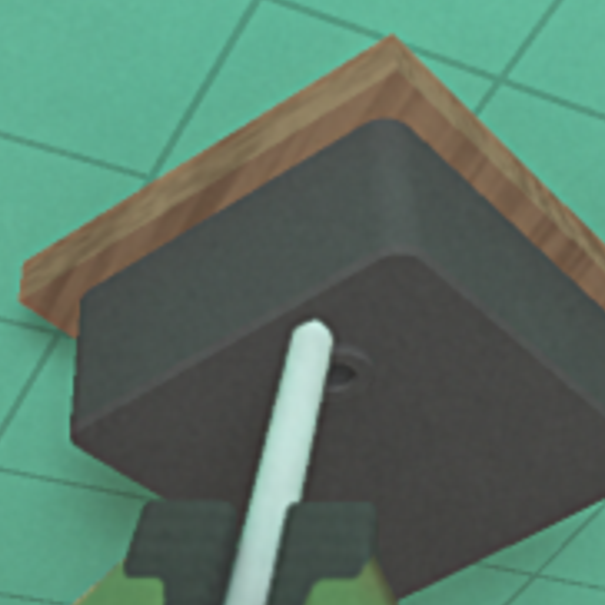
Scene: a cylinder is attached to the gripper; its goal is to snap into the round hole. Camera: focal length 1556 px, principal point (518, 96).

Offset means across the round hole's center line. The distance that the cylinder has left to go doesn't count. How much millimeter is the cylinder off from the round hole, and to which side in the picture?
2 mm to the left
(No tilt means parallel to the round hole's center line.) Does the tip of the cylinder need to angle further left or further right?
Further left
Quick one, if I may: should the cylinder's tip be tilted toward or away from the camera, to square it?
Toward
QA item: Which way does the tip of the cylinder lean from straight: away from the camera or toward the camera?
The tip leans 19° away from the camera.
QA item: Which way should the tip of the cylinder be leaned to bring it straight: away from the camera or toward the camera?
The tip should be leaned 19° toward the camera.
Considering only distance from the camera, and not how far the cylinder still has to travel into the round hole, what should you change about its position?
Move it farther from the camera
